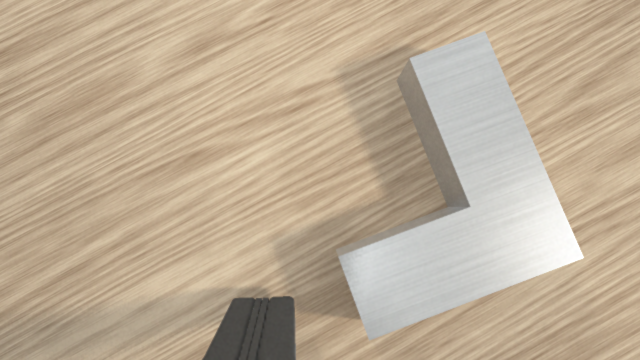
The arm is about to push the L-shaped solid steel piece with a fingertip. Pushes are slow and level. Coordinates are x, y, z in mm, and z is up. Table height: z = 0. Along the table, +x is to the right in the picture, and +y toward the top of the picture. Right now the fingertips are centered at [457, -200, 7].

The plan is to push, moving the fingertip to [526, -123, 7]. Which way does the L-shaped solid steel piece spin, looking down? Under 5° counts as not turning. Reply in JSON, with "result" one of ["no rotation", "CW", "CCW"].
{"result": "CW"}

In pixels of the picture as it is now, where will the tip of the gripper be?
[442, 107]

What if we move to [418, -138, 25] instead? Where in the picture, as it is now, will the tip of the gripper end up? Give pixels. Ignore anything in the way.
[142, 135]

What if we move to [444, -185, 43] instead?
[193, 289]
